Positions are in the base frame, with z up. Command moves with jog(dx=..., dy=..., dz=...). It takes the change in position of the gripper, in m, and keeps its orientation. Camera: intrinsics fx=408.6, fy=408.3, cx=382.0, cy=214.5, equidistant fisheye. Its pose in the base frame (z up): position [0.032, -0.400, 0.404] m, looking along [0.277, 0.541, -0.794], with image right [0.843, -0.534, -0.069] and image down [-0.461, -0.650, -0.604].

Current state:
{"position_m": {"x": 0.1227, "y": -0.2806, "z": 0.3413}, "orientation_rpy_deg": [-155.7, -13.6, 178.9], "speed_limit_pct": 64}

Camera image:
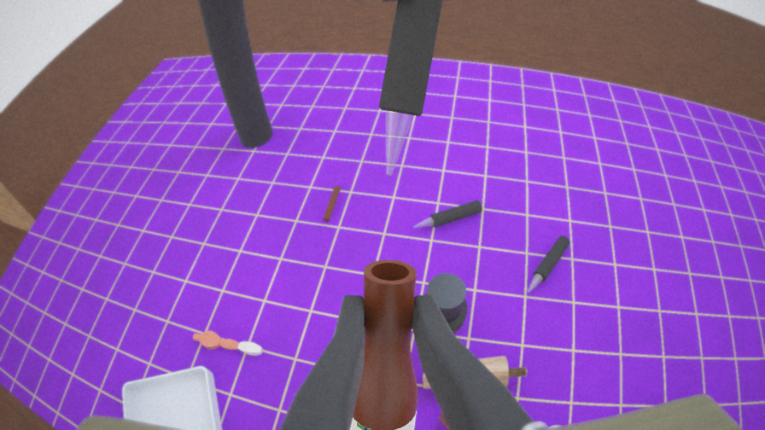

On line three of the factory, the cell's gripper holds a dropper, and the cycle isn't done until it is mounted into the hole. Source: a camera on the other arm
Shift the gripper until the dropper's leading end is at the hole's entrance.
jog(dx=-0.0246, dy=-0.0395, dz=0.0080)
